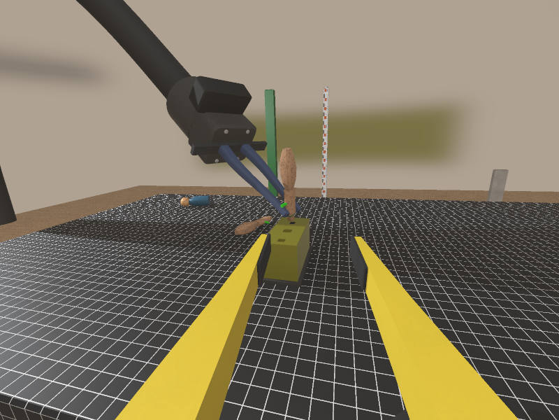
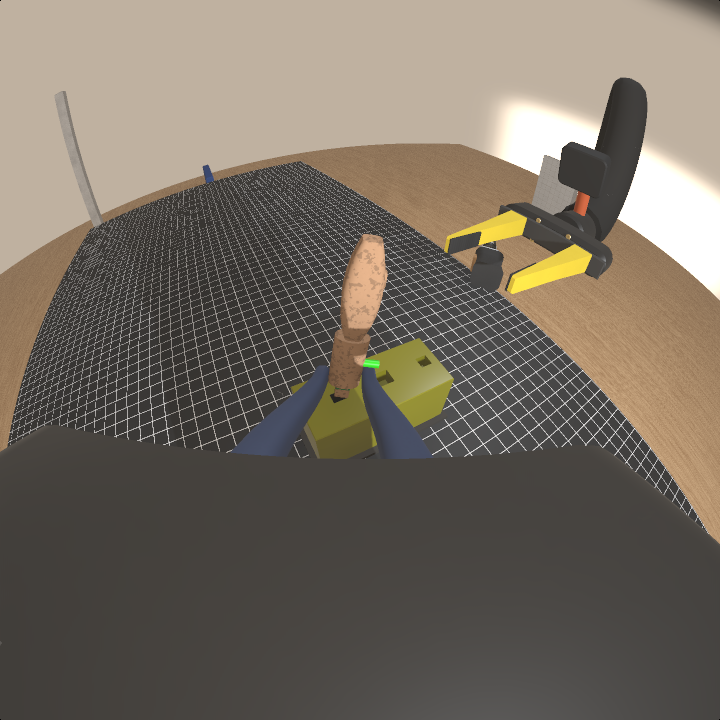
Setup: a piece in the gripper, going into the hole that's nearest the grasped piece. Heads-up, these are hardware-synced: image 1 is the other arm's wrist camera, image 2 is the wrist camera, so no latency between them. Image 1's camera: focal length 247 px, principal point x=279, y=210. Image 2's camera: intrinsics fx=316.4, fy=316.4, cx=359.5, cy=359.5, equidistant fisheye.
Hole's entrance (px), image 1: x=292, y=222
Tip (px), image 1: x=291, y=220
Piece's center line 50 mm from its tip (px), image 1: x=288, y=178
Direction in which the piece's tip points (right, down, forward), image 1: [0.07, 0.90, 0.44]
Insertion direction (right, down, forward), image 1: [0.03, 0.96, 0.27]
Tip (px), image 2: x=341, y=393
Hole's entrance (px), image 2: x=338, y=396
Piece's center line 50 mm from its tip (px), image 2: x=357, y=311
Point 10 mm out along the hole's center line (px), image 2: x=337, y=384
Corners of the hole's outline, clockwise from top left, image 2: x=329, y=395, x=342, y=390, x=347, y=397, x=334, y=403
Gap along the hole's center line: 3.7 mm
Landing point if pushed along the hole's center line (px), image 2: x=341, y=397
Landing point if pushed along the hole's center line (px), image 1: x=291, y=223
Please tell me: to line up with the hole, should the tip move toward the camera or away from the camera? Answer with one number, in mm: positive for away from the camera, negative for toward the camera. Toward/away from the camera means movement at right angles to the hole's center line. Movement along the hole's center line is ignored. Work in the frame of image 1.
+0.7
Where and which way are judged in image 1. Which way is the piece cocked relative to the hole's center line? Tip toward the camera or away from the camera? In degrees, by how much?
Away, 10°
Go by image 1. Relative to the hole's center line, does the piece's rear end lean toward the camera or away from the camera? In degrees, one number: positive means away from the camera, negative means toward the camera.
-10
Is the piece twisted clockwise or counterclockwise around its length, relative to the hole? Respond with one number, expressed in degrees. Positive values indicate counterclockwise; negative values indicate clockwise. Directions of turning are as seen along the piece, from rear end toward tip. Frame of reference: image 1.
-27
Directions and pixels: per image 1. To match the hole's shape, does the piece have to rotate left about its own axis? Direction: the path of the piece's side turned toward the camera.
No
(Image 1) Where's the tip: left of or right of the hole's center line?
Left
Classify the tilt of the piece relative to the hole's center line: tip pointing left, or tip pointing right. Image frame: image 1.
Right
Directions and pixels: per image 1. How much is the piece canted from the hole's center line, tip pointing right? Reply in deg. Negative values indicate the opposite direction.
+2
